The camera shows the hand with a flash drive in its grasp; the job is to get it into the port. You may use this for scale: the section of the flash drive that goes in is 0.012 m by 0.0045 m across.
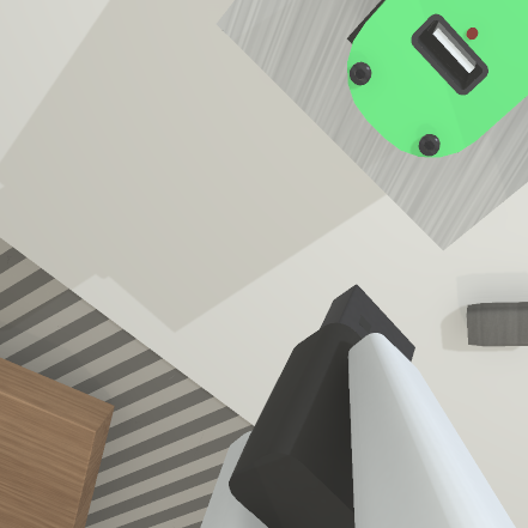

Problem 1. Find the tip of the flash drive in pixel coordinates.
[374, 323]
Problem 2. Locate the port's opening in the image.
[449, 55]
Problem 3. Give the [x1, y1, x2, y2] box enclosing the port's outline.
[415, 18, 484, 91]
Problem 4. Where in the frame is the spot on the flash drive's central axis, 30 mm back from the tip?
[316, 478]
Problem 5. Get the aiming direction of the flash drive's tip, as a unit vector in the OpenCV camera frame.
[0.25, -0.56, 0.79]
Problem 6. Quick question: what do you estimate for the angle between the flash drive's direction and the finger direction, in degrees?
16.0°
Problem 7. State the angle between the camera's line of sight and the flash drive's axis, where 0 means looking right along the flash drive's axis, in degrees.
34.6°
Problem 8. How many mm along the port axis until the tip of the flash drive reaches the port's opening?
Can't tell exactly when looking along the axis: about 53 to 69 mm. A side view would help.
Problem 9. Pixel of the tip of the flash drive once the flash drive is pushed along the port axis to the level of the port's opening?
[426, 164]
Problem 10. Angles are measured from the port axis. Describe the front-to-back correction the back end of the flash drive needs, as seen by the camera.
Leaning toward the camera
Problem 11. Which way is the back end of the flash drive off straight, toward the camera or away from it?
Away from the camera, by 2.3°.
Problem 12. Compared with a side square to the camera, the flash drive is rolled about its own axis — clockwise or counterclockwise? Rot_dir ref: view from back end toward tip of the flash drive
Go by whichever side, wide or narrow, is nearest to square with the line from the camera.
clockwise
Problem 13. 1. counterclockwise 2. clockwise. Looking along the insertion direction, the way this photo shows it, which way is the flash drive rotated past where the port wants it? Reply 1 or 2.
2
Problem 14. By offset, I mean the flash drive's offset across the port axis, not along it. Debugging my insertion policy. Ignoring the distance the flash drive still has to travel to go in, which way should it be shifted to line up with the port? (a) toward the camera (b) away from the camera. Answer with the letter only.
a
